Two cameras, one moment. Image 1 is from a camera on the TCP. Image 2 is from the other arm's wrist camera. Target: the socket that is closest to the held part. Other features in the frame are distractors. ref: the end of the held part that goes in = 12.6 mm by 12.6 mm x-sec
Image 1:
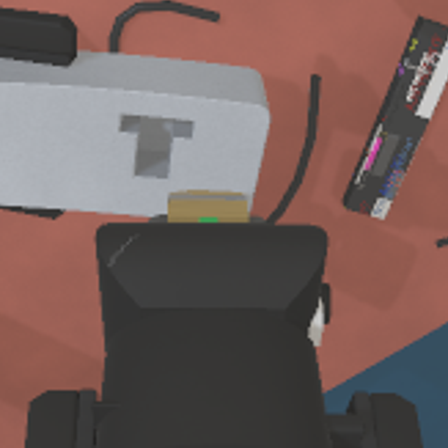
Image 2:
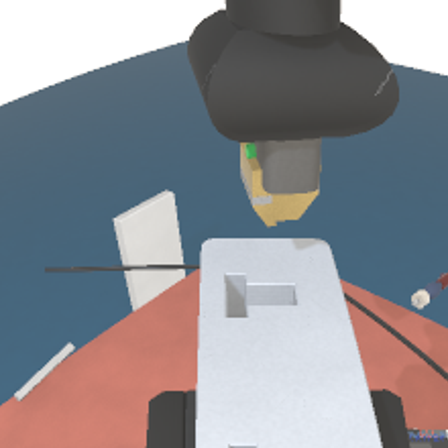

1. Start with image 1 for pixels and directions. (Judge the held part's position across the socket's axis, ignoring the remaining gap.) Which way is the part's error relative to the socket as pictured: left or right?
Right
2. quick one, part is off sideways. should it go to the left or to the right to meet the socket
to the left
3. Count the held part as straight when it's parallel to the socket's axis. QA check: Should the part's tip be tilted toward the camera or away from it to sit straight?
The tip should be tilted 2.5° toward the camera.
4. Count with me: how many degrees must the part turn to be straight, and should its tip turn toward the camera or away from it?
2.5 degrees, toward the camera.
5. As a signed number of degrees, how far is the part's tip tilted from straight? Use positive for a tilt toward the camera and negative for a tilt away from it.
-2.5°
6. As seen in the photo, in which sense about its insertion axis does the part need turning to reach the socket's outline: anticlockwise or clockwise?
clockwise
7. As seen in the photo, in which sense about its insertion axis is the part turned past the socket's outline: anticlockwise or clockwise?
anticlockwise
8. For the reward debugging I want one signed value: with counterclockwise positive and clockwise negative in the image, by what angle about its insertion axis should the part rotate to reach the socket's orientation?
-7.1°
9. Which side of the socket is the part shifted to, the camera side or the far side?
The far side, 5.0 mm.
